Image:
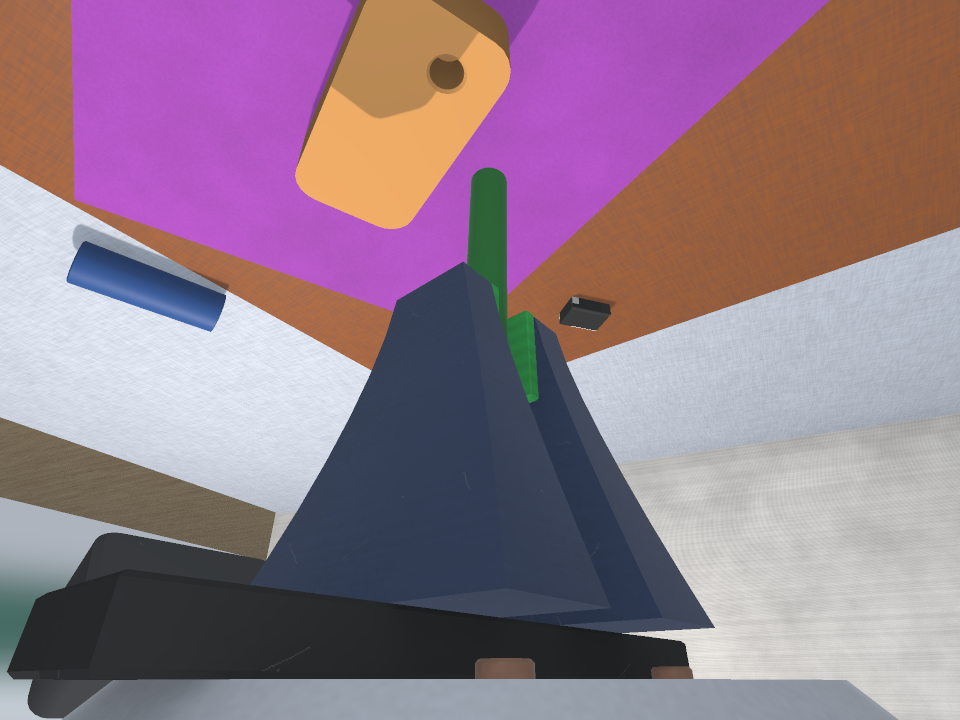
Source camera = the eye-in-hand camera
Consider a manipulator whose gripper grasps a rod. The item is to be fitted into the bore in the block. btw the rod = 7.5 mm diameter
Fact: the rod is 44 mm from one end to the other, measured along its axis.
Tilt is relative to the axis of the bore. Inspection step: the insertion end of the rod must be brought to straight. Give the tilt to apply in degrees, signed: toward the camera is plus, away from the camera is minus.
2°
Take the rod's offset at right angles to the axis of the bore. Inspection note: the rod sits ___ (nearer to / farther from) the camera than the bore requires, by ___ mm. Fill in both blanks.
Farther from, 3 mm
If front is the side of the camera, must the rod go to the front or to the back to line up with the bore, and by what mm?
To the front, 3 mm.
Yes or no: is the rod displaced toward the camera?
No
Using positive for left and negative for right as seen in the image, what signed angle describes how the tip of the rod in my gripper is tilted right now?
-2°
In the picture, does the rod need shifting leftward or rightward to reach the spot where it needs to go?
It needs shifting leftward.
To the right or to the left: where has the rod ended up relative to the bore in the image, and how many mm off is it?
To the right, 10 mm
